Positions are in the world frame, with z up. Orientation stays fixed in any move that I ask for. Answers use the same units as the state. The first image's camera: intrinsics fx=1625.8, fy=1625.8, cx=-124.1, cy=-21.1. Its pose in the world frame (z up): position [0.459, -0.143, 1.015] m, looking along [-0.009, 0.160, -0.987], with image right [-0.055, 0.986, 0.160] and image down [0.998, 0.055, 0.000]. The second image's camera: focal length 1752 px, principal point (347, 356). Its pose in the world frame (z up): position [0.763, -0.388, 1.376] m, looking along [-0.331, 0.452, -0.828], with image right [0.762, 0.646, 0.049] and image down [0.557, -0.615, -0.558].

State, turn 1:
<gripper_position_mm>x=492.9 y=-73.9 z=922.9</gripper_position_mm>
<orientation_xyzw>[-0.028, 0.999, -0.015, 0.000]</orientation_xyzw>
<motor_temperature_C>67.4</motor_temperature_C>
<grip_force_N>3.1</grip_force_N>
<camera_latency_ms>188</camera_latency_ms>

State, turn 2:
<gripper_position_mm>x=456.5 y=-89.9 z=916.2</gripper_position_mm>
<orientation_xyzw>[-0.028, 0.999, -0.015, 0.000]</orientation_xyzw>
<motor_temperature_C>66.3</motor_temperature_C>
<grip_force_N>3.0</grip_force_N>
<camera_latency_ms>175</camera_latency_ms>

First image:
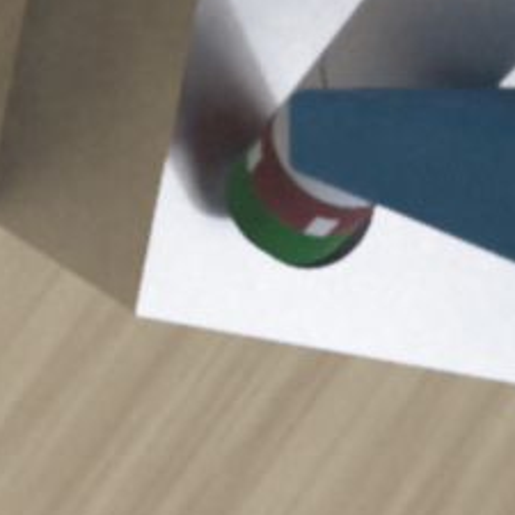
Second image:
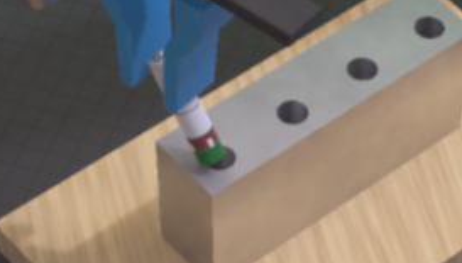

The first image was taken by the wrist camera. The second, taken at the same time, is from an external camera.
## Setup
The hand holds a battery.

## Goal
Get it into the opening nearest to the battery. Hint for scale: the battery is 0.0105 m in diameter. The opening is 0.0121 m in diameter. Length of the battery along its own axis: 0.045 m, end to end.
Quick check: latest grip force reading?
3.0 N
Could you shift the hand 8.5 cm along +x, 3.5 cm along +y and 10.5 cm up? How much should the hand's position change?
x=85.0 y=35.0 z=105.0
